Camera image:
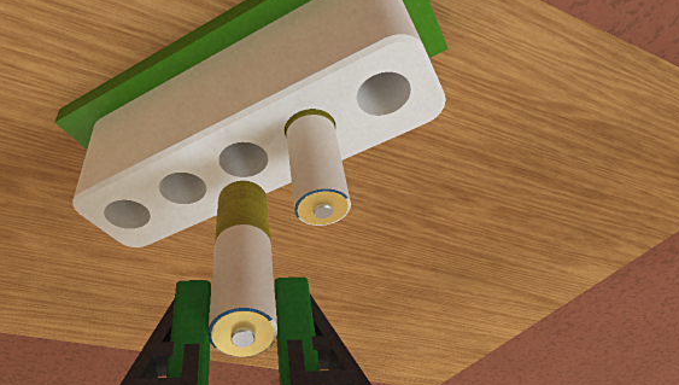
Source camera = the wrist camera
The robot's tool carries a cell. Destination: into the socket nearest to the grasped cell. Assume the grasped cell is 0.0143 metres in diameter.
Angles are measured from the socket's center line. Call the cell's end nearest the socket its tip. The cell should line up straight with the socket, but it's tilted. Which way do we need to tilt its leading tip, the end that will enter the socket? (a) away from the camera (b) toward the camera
b
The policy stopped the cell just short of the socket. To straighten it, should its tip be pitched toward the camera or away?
Its tip should be pitched toward the camera.
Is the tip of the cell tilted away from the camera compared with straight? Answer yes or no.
yes
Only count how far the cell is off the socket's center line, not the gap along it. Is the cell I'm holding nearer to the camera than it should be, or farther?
It's farther than it should be.
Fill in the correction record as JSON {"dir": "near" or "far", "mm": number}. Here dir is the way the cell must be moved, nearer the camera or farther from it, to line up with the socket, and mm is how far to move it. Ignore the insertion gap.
{"dir": "near", "mm": 1}
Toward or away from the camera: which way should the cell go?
Toward the camera
